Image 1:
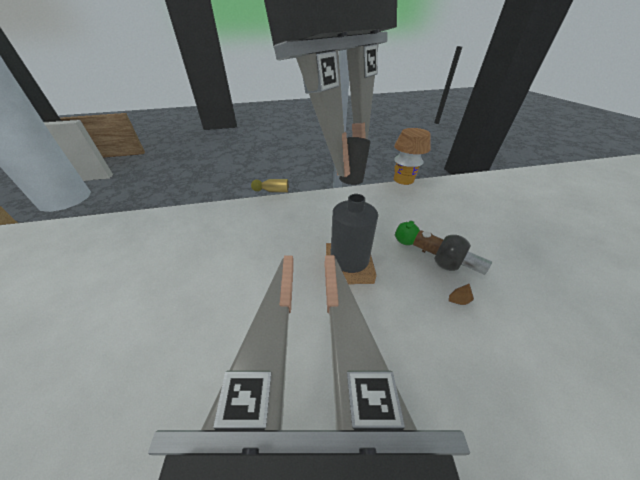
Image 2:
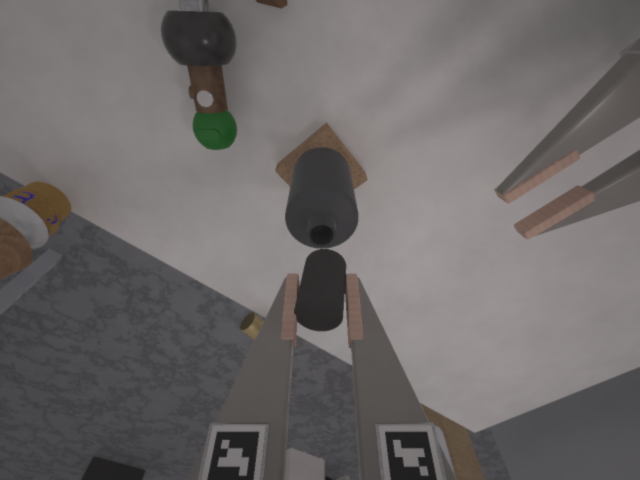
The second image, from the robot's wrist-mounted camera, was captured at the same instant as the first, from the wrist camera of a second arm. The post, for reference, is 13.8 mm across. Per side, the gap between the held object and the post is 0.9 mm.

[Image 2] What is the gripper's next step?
Swing the held object's back end 6 degrees to the right, pivoting on its leading end. Move the held object 1.6 mm to the left and 5.8 mm toward the viewer. Then guide it straight on.
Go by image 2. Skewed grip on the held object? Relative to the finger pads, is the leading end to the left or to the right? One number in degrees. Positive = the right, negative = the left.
6
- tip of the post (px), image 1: [356, 198]
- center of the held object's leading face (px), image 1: [351, 179]
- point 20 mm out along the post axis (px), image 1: [359, 175]
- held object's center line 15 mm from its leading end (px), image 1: [354, 160]
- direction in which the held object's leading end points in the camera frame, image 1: [-0.04, 0.81, 0.58]
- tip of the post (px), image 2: [321, 235]
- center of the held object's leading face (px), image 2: [325, 264]
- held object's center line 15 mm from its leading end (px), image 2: [322, 288]
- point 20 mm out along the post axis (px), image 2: [321, 261]
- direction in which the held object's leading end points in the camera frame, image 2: [0.10, -0.57, 0.82]
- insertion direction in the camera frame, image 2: [0.00, -0.57, 0.82]
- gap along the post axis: 15.1 mm
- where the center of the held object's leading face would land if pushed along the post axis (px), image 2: [325, 244]
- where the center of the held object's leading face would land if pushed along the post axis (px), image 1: [349, 196]
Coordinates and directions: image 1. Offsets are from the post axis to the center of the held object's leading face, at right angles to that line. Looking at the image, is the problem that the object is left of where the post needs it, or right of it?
It's left of it.
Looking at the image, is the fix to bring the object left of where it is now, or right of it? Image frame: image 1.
The fix is to bring it right.
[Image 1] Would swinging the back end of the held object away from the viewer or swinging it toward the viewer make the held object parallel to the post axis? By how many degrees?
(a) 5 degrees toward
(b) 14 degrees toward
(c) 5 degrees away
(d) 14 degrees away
a
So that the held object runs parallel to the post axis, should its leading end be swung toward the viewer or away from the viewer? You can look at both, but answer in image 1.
away
